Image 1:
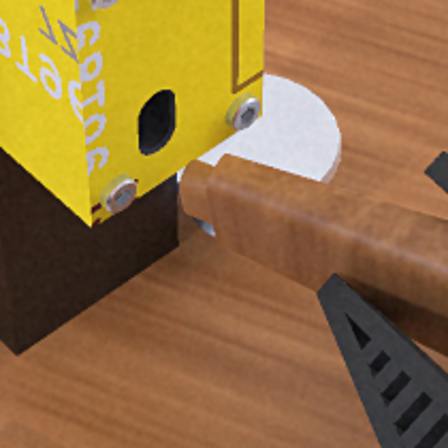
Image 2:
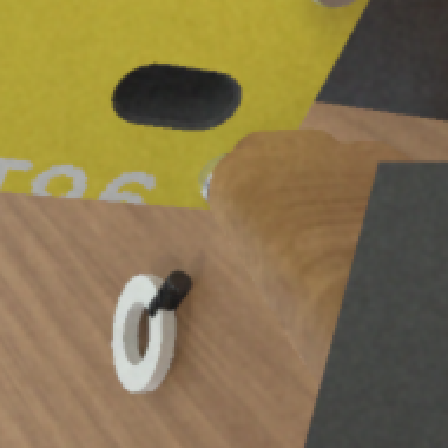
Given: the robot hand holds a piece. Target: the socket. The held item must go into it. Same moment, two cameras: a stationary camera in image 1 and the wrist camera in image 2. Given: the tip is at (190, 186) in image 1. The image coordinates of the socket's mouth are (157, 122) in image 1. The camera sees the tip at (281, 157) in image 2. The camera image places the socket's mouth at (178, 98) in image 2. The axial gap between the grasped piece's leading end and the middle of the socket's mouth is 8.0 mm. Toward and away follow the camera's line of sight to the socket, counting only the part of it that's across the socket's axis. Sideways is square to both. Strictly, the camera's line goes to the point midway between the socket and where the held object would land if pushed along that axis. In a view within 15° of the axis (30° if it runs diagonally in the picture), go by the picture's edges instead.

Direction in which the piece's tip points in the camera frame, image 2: [-0.51, -0.38, 0.77]
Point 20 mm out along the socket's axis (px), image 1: (237, 188)
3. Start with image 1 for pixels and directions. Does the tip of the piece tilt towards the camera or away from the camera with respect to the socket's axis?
Towards
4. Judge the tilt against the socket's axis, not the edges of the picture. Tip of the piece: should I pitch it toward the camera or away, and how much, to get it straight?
Away, 9°
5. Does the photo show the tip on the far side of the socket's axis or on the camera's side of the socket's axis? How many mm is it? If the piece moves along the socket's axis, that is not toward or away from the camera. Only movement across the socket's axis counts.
Far side, 8.3 mm
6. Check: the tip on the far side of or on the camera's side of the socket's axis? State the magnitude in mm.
Far side, 8.3 mm
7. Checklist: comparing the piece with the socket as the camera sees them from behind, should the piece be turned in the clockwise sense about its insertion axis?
Yes
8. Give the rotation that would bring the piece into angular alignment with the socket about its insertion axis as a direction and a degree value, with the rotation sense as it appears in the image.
clockwise 10 deg
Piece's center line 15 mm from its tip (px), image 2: (344, 218)
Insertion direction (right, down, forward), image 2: [-0.40, -0.66, 0.64]
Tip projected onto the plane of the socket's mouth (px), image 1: (159, 160)
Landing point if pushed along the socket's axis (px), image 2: (259, 108)
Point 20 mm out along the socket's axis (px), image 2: (233, 232)
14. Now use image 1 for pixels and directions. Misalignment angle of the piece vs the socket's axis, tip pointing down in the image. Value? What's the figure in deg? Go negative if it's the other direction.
+17
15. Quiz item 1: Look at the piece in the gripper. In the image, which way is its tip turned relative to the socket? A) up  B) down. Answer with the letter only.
B
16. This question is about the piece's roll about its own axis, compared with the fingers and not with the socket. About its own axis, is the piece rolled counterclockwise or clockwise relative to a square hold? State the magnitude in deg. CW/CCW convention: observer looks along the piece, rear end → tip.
Clockwise, 23°
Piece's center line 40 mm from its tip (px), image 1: (405, 272)
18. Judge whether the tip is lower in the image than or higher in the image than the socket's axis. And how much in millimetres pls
Lower, 4.7 mm
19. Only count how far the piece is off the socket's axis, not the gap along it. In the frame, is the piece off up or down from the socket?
down
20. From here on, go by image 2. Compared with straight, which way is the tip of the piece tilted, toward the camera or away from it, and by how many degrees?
Away from the camera, 15°
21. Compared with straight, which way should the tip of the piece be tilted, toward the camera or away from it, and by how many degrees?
Toward the camera, 15°
